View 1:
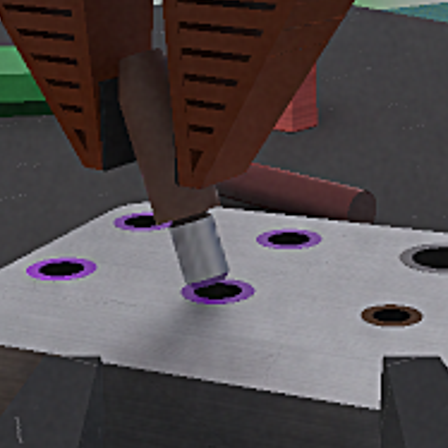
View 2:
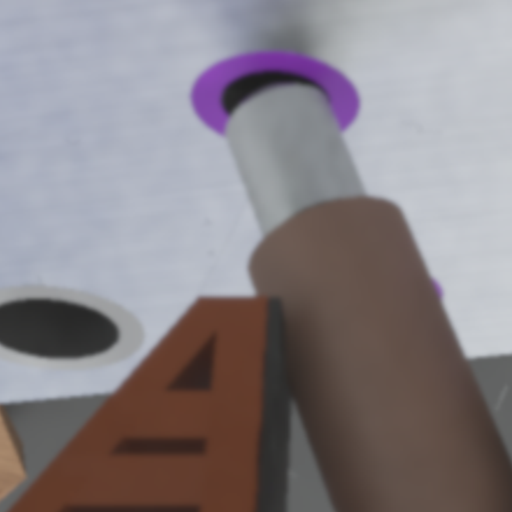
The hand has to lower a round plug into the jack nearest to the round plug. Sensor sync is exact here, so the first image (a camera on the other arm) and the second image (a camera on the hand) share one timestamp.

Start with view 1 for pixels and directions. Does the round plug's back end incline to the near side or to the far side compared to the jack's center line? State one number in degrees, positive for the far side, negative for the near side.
14
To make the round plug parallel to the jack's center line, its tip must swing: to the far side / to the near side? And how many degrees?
far side, 14 deg
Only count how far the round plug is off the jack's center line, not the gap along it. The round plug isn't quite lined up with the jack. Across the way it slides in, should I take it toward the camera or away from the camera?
away
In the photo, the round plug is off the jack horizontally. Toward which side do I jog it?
The right side
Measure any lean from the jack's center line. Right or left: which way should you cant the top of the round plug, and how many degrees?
Right, 15 degrees
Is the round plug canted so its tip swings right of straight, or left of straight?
Right
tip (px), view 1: (209,283)
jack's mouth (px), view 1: (217,291)
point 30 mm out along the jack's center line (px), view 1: (214,143)
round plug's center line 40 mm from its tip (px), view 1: (150,87)
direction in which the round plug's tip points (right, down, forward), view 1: [0.29, 0.96, -0.01]
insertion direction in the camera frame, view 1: [0.02, 0.98, 0.22]
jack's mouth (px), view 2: (275,102)
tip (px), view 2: (272,107)
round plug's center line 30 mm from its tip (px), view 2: (398,424)
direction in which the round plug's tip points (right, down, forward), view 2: [-0.35, -0.78, 0.52]
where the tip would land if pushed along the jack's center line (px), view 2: (273,85)
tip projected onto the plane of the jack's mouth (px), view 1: (209,294)
